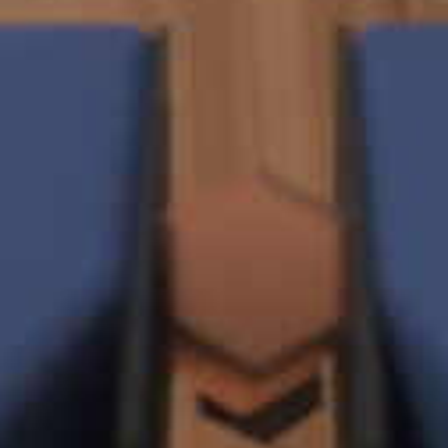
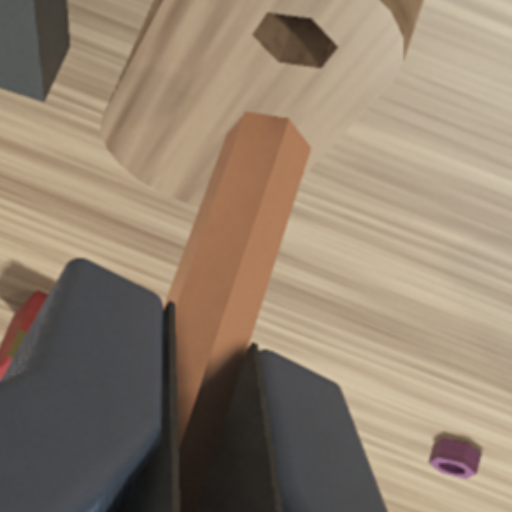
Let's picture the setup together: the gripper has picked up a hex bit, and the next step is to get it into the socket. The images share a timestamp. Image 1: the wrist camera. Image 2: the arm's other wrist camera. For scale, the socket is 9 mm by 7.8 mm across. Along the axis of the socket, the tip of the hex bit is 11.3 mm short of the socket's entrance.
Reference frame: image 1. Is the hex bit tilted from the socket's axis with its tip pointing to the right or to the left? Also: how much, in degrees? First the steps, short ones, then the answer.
Tip at (243, 341)
30 mm back along its center line: (250, 305)
If it were straight, that would be at (240, 213)
The difference has a component of 9.8 px to the right
At about 22.05 px/mm, that's 9.8 / 22.05 = 0.4 mm
Its rear end leans asin(0.4 / 30) = 1° that way, so its tip points to the left
So: 1° left
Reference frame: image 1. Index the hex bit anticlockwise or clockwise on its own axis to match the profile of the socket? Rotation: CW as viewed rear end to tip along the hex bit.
Anticlockwise
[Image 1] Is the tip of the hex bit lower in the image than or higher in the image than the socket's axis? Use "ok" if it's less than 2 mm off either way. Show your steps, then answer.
Tip at (243, 341), socket at (259, 373)
Gap along the axis ≈ 11.3 mm
Pushed straight in, it lands at (243, 377)
Its miss has a component of 4.4 px toward the bottom of the picture
Scale that way ≈ 16.21 px/mm
Offset = 4.4 / 16.21 = 0.3 mm
So: ok
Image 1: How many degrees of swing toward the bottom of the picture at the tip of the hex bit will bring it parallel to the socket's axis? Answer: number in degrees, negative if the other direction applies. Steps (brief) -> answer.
Tip at (243, 341)
30 mm back along its center line: (250, 305)
If it were straight, that would be at (240, 213)
The difference has a component of 90.7 px toward the bottom of the picture
At about 21.63 px/mm, that's 90.7 / 21.63 = 4.2 mm
Its rear end leans asin(4.2 / 30) = 8° that way, so its tip points toward the top of the picture
So: 8
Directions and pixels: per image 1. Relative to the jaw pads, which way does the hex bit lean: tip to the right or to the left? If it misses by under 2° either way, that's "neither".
neither
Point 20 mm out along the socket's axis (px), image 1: (260, 305)
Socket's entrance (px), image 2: (294, 41)
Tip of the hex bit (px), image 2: (270, 136)
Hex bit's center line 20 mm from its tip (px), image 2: (212, 306)
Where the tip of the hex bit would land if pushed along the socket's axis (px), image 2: (304, 44)
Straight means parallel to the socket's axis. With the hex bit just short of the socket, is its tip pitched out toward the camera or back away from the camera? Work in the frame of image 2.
Back away from the camera
